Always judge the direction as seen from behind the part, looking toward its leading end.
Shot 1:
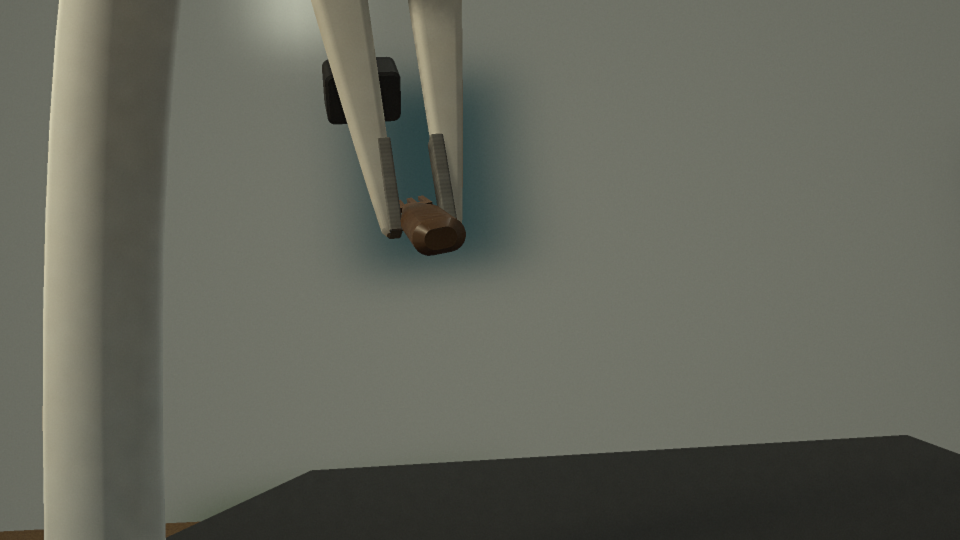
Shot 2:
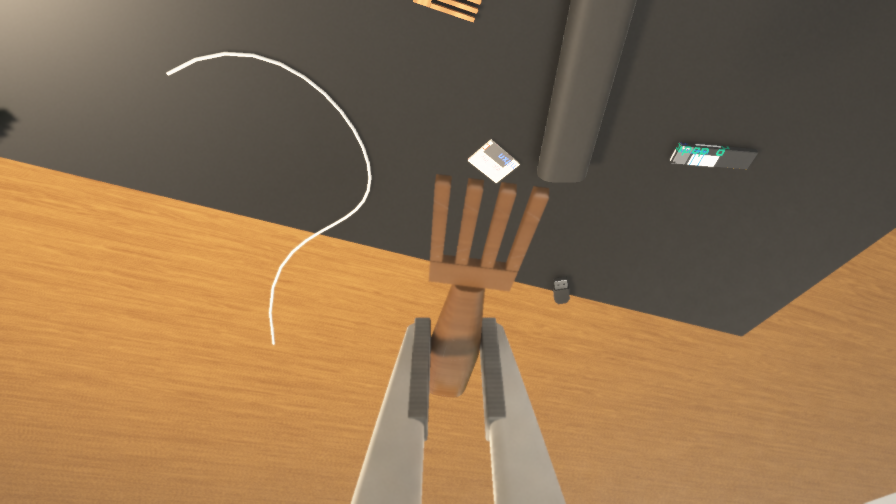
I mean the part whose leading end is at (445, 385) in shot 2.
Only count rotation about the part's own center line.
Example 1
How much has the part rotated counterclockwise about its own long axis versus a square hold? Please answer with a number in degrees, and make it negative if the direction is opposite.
-6
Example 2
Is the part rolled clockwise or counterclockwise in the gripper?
Clockwise
